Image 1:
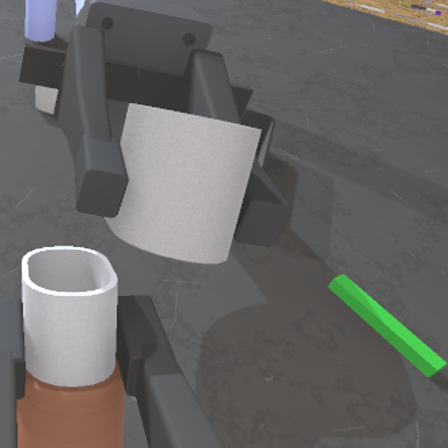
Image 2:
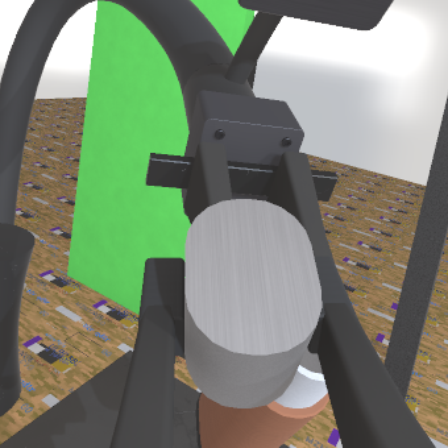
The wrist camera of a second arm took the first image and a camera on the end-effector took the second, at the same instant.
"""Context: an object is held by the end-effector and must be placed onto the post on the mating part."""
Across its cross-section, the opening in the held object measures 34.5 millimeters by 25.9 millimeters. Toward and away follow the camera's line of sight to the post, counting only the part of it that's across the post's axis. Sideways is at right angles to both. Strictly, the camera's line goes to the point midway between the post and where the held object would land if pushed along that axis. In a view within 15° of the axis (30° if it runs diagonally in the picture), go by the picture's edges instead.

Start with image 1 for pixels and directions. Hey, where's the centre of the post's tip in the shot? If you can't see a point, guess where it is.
(67, 268)

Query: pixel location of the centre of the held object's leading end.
(161, 234)

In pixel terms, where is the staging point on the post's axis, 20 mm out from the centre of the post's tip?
(68, 195)

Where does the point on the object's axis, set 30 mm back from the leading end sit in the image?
(187, 129)

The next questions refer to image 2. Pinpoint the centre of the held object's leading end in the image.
(239, 329)

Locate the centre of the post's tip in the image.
(313, 324)

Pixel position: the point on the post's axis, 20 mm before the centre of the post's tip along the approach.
(339, 292)

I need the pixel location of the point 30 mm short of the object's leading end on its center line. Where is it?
(249, 274)

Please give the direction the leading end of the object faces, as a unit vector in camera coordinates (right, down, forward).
[-0.04, 0.74, 0.67]

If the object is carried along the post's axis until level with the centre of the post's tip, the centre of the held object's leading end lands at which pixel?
(232, 340)

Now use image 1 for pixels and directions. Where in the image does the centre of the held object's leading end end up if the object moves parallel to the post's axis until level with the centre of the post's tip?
(160, 258)

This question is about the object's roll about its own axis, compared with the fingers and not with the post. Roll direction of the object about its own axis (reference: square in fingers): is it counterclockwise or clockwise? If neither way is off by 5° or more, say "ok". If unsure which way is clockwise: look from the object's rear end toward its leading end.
ok

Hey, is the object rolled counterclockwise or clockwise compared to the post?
Clockwise

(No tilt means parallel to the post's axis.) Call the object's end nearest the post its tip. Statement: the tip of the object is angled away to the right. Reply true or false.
false

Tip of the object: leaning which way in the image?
Left

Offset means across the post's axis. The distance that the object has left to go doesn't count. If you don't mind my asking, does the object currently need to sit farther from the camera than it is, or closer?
closer

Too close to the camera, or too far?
Too far.

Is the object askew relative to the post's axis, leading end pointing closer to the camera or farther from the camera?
Closer

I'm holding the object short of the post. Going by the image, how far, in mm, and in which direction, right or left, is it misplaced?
25 mm, right

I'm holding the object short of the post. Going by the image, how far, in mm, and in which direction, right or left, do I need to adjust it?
25 mm, left

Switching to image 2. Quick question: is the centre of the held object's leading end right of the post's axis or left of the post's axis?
Left

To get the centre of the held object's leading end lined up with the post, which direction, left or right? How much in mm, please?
Right, 16 mm
